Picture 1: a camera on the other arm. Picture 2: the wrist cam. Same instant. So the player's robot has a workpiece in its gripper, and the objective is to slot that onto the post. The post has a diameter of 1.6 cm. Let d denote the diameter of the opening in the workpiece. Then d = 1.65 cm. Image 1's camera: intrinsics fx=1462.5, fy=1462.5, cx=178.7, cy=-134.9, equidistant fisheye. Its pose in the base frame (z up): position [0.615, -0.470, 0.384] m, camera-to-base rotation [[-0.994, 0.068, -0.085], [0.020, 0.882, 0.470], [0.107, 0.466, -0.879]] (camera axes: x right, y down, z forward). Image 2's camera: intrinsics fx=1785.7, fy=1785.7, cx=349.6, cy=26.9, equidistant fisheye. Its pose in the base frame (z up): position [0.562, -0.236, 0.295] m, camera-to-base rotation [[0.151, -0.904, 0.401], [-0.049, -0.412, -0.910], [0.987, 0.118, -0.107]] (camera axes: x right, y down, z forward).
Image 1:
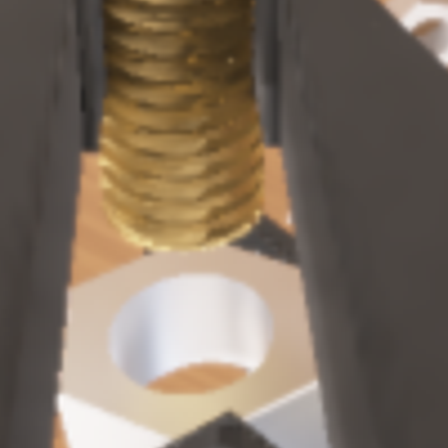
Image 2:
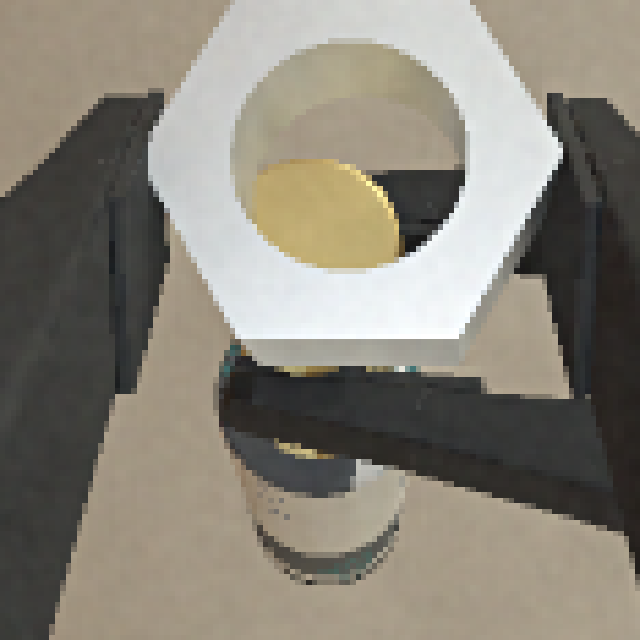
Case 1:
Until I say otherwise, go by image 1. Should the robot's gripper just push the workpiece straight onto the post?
Not yet. Swing the workpiece's back end 5° left and 4° closer to the camera, pivoting on its leading end. Move the workpiece 4.3 mm farther from the camera. Then slide it straight on.
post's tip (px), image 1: x=183, y=203
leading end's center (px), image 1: x=191, y=332
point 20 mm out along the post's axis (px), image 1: x=188, y=352
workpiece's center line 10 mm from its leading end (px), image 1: x=201, y=396
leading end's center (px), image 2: x=360, y=199
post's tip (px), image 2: x=308, y=242
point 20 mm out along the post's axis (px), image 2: x=302, y=162
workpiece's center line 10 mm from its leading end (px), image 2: x=352, y=167
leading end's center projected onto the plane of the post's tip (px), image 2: x=359, y=249
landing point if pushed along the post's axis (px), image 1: x=188, y=231
